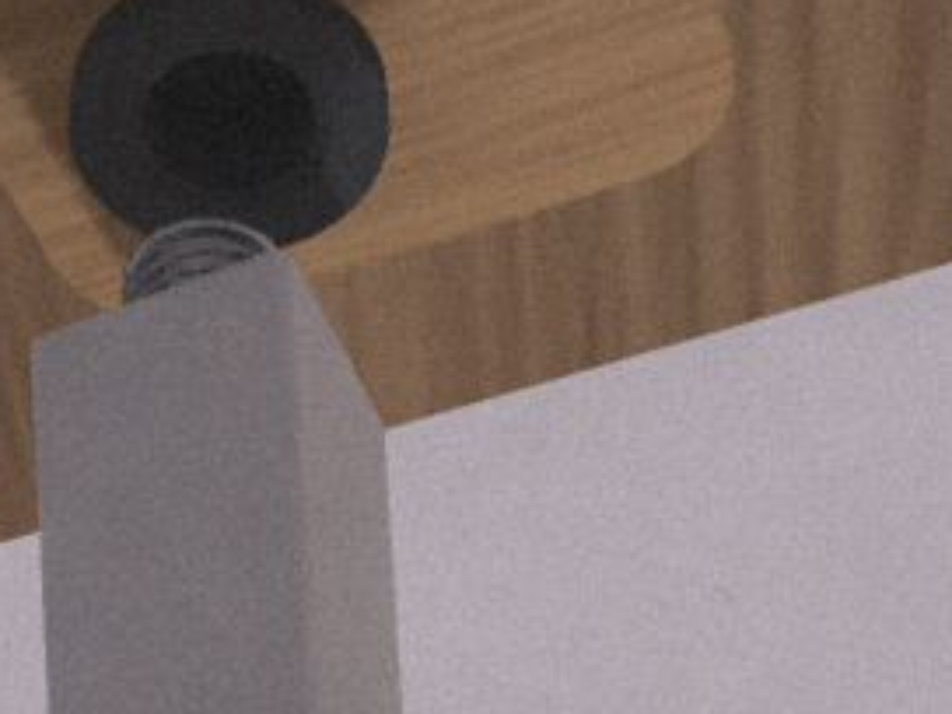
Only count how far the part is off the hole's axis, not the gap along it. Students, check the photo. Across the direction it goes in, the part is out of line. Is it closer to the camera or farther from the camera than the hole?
Farther
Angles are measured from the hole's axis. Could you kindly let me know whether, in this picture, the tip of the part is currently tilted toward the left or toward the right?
The tip is tilted toward the left.
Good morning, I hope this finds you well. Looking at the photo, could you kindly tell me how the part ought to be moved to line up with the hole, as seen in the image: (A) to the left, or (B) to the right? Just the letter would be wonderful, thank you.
B
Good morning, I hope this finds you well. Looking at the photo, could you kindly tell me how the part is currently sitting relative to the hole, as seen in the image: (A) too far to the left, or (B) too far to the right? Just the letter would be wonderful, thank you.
A
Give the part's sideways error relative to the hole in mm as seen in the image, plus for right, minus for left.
-2 mm
